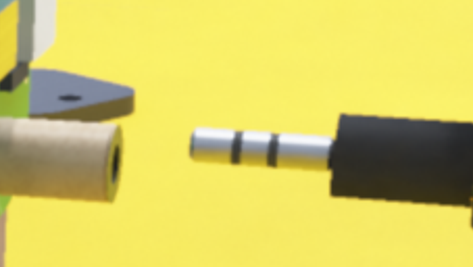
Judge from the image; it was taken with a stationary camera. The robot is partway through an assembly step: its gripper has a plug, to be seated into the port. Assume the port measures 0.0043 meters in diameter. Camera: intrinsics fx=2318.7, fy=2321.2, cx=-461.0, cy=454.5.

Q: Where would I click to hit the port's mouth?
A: (114, 164)
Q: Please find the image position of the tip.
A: (190, 144)
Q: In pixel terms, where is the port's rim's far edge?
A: (118, 164)
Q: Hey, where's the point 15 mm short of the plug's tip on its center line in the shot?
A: (345, 155)
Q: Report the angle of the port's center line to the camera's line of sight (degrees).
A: 80
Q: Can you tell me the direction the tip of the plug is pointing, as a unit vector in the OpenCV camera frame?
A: [-0.93, -0.12, 0.36]
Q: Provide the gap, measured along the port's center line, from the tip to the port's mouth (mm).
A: 8
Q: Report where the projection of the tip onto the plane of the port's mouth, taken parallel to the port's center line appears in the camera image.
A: (107, 139)
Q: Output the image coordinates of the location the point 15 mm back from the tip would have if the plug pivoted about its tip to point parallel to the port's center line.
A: (344, 154)
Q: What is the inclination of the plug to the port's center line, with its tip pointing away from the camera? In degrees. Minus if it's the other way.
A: -2
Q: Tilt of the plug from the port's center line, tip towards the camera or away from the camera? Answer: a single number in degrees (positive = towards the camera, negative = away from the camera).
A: 2
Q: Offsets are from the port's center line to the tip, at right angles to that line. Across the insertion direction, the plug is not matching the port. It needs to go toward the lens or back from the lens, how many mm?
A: Back from the lens, 6 mm.
